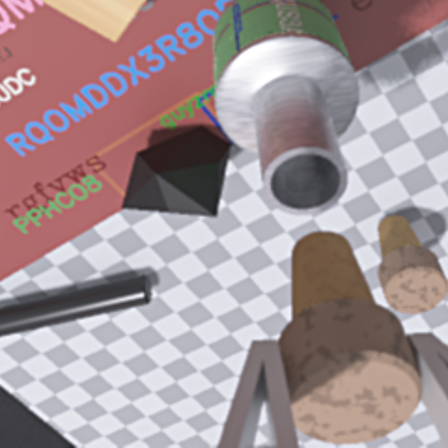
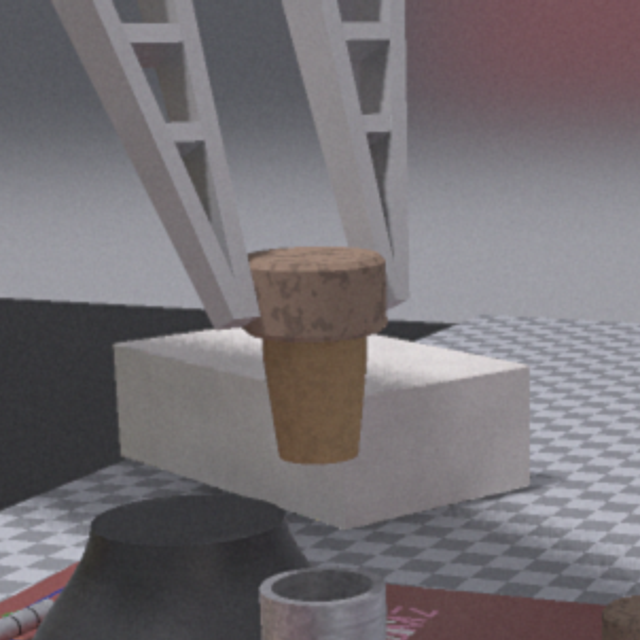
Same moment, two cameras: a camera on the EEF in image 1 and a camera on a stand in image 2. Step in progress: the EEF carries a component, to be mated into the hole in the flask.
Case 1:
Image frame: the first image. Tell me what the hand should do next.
It's lined up and straight, so guide it straight in.

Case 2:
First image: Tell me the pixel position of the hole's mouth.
[305, 182]

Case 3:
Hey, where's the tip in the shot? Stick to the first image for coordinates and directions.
[321, 253]

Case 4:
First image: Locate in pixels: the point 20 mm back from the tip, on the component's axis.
[339, 338]

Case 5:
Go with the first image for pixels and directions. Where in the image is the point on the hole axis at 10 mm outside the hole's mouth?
[311, 211]

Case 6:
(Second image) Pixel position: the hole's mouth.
[322, 585]

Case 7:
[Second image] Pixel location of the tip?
[318, 454]

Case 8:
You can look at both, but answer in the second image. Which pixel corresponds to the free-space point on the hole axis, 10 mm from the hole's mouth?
[320, 527]

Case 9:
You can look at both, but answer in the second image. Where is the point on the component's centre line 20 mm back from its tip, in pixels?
[314, 332]

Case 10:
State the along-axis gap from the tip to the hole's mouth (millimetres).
22.2

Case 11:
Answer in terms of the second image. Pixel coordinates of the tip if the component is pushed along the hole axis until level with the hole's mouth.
[323, 585]

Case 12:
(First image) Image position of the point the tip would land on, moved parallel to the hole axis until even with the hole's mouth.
[305, 182]
